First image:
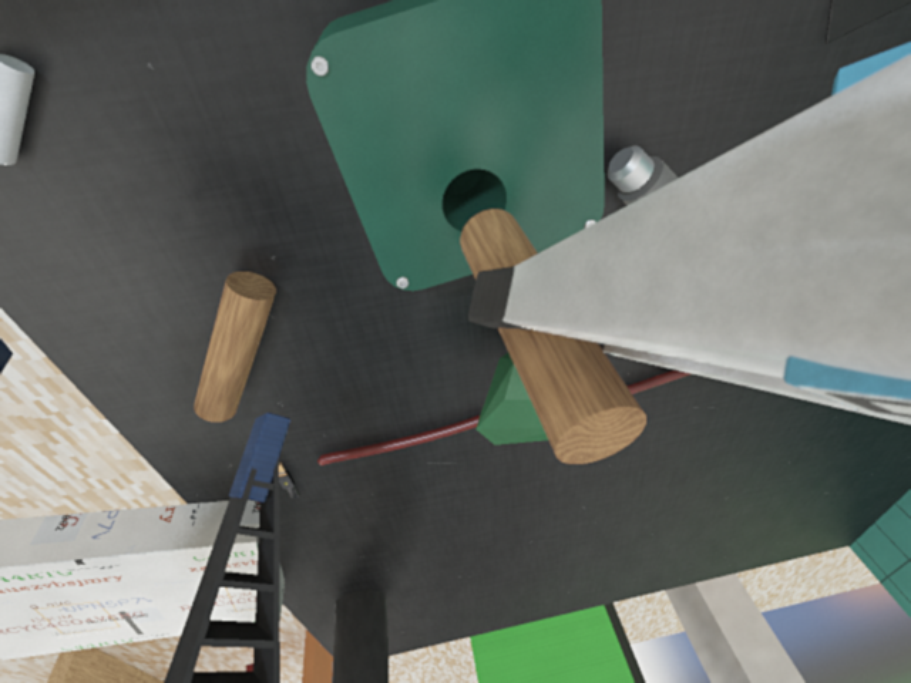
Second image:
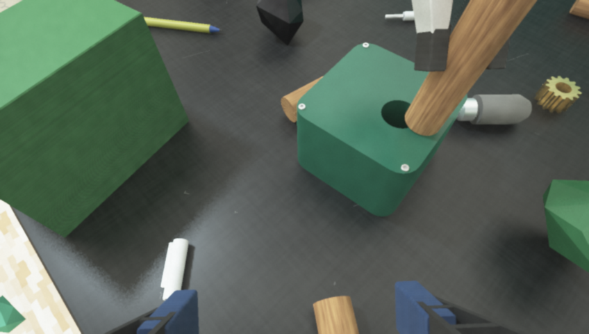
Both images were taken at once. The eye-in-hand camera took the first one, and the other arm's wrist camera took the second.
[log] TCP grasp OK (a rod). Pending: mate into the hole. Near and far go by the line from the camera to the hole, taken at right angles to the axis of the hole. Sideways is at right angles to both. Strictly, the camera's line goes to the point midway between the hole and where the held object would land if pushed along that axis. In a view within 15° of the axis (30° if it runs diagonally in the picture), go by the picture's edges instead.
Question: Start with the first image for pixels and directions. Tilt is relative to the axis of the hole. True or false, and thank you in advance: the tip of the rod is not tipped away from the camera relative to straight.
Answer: True
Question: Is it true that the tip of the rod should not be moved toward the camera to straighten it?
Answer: Yes
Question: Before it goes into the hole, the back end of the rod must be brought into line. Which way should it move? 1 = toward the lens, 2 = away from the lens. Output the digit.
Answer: 1
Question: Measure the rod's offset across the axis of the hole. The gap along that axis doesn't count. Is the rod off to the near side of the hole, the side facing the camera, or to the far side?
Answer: far
